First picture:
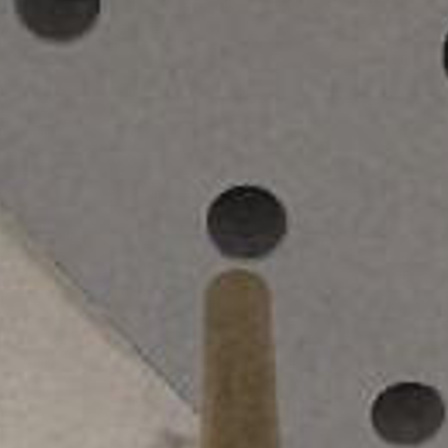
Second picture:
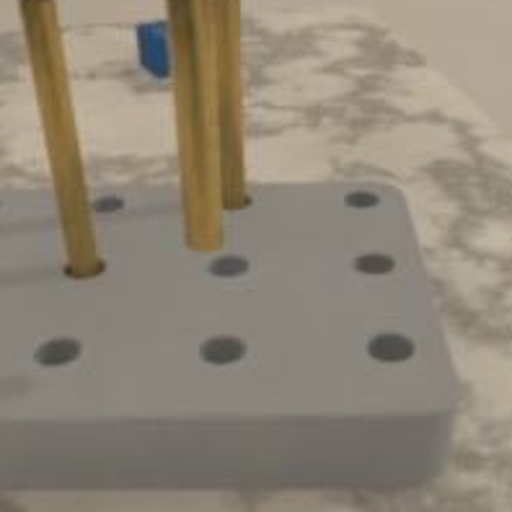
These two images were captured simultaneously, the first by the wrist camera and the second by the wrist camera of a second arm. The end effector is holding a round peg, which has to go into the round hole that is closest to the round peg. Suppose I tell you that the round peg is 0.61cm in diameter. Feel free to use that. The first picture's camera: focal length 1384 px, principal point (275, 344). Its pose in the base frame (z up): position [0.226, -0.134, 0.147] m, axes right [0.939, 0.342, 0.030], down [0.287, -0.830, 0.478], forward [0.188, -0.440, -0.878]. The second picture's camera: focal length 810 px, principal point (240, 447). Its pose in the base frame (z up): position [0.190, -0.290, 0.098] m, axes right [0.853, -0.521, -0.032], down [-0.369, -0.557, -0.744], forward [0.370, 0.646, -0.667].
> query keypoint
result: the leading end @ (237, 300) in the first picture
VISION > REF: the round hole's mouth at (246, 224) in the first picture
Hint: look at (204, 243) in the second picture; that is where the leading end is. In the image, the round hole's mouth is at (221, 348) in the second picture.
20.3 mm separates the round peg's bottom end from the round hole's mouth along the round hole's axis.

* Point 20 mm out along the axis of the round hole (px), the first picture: (248, 313)
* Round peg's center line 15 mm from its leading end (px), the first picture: (239, 385)
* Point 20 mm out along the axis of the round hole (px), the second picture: (216, 244)
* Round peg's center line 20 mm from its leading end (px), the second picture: (195, 114)
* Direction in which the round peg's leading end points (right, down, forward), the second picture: [0.03, 0.74, 0.67]
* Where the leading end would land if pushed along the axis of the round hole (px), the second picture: (211, 348)
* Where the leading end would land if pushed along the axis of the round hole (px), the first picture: (236, 210)
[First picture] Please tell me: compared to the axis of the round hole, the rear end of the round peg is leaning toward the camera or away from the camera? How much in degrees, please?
0 degrees
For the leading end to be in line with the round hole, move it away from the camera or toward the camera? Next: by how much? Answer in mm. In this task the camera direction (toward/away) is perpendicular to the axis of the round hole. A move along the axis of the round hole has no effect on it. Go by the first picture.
2 mm away
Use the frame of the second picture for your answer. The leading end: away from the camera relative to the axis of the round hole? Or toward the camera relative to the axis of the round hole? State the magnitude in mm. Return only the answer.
0 mm
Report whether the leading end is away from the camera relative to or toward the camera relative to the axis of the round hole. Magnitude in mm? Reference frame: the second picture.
0 mm
